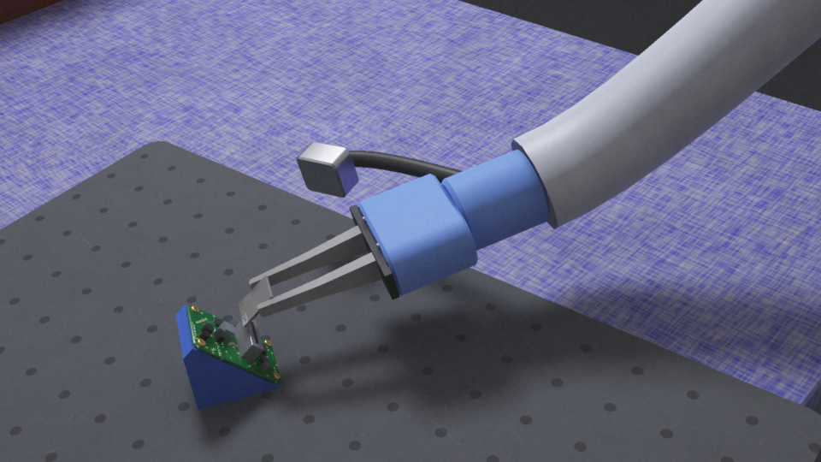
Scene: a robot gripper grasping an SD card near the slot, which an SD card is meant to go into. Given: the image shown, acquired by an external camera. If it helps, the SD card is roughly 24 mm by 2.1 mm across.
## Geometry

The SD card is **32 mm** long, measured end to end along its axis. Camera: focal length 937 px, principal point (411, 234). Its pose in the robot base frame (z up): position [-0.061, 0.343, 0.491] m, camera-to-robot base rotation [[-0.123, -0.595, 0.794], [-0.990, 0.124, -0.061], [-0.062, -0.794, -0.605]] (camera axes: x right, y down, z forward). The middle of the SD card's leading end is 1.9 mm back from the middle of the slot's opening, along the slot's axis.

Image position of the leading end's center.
(241, 316)

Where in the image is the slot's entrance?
(254, 332)

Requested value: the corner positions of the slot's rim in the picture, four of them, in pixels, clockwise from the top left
(250, 320), (253, 322), (259, 344), (255, 343)

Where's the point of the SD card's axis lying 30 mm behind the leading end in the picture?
(267, 288)

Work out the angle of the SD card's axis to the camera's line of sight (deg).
63.0 degrees

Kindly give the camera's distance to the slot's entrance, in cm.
68.6 cm

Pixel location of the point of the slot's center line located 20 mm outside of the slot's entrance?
(271, 313)

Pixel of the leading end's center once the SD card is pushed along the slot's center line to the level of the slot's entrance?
(240, 317)

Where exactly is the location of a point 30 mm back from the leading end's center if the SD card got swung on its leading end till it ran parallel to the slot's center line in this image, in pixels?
(267, 287)

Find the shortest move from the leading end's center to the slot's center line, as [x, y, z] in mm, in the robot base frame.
[-8.6, -9.1, -8.1]

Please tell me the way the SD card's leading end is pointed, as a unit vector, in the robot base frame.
[-0.10, 0.73, -0.68]

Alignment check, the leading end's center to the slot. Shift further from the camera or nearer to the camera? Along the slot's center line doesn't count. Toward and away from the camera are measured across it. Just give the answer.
Nearer

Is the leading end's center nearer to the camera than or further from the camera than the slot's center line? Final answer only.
Further

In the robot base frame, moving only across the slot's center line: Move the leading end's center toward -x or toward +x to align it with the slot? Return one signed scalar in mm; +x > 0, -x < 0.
-8.6
